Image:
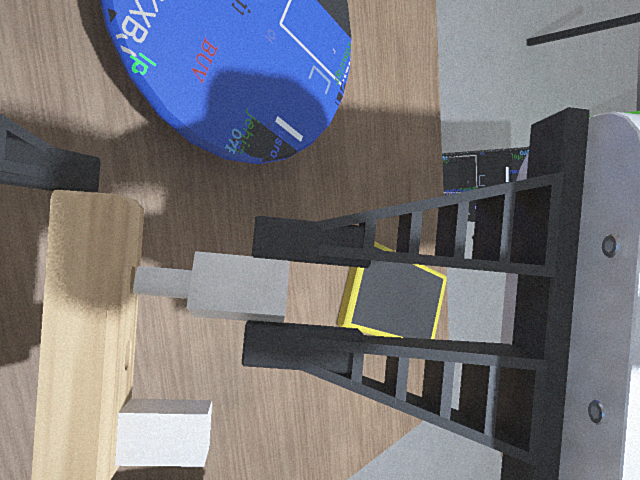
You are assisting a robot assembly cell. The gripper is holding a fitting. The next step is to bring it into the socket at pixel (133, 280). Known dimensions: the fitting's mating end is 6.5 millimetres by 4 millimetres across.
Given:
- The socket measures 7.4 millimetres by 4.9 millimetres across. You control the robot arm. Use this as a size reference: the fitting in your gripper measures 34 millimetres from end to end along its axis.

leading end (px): (136, 280)
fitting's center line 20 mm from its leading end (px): (225, 287)
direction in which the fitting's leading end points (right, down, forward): [-0.99, -0.09, -0.09]
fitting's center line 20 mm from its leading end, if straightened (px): (226, 284)
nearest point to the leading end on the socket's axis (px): (151, 281)
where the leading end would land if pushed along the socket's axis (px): (116, 279)
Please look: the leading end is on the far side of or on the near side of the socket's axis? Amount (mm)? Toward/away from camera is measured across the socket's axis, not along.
14 mm to the near side
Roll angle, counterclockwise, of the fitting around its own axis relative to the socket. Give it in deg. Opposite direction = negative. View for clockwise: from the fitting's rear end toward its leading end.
-18.5
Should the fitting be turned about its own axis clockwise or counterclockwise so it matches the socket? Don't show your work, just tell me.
counterclockwise
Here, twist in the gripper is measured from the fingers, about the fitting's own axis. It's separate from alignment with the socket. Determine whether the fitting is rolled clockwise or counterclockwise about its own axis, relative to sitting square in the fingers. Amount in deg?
18.5° clockwise
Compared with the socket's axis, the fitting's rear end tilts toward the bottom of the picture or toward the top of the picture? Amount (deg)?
1.9° down
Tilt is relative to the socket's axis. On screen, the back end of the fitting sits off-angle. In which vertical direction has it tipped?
Down
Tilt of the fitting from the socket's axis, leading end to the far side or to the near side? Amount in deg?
1.3° to the far side
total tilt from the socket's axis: 2.3°
